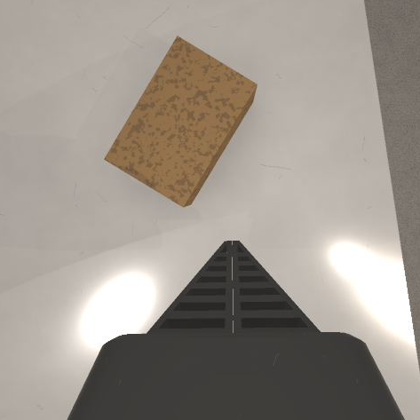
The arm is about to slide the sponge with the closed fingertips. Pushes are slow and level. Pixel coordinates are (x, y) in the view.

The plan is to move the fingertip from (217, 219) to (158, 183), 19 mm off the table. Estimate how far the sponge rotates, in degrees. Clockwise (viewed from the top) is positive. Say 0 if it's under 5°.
22

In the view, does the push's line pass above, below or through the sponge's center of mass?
Below it

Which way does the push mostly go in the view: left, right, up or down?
left
